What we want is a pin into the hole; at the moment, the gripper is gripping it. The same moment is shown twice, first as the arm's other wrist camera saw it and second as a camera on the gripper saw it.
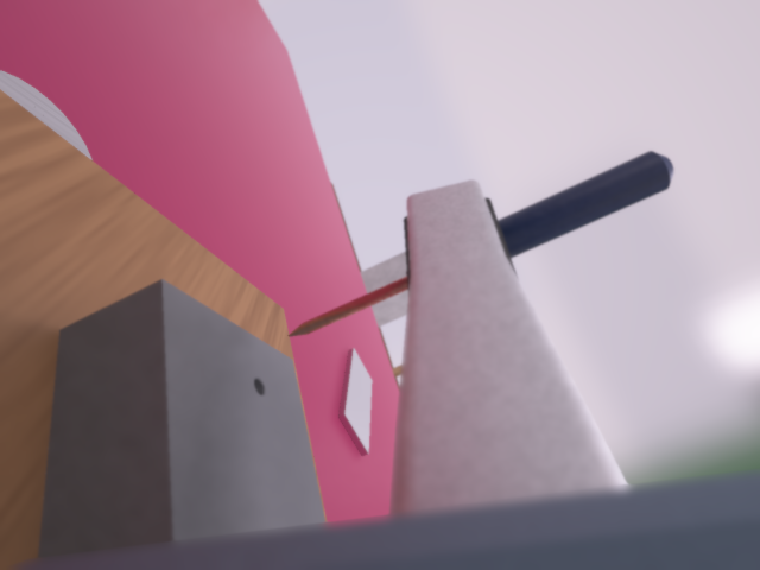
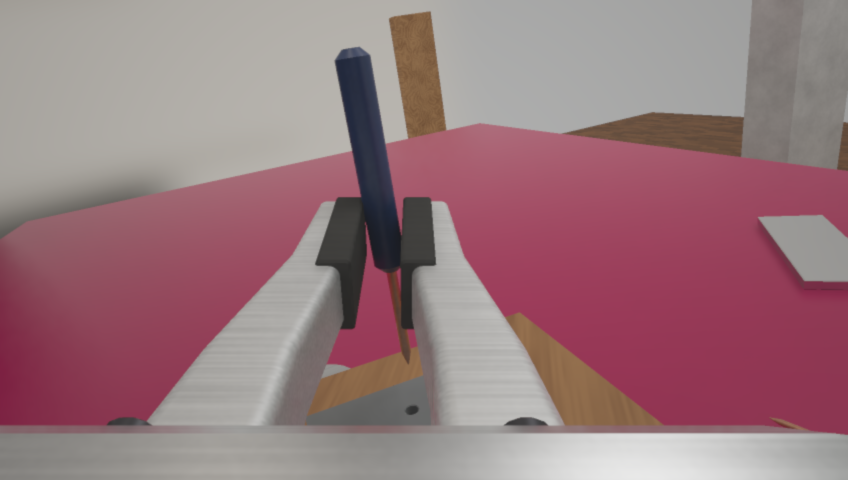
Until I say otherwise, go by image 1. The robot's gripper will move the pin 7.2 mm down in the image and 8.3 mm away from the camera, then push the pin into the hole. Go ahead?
Not yet. That move goes the wrong way. Move the pin 7.2 mm down in the image and 8.3 mm toward the camera. Then slide it straight in.
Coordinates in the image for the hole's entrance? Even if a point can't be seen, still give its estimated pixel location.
(259, 386)
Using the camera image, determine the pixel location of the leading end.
(288, 336)
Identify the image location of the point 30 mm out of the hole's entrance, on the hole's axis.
(394, 327)
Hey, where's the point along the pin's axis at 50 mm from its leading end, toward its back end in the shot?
(505, 238)
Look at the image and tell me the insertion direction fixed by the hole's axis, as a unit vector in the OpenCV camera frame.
[-0.90, 0.41, 0.15]
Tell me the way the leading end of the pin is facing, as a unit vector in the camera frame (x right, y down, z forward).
[-0.90, 0.41, 0.15]
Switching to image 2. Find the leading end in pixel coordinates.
(408, 364)
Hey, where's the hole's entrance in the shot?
(411, 409)
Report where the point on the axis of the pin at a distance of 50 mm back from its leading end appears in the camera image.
(376, 191)
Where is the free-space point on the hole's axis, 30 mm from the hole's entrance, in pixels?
(392, 308)
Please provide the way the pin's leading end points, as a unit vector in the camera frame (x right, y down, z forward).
[0.15, 0.93, 0.34]
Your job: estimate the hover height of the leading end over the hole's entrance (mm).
6.6 mm
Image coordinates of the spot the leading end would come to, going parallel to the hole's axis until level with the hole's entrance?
(412, 383)
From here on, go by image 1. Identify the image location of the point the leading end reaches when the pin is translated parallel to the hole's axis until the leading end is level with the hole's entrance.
(262, 347)
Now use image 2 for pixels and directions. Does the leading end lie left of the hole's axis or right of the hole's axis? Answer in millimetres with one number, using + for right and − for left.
1.5
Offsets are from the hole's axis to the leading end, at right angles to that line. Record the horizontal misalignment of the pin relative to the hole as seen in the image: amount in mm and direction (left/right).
1.5 mm right
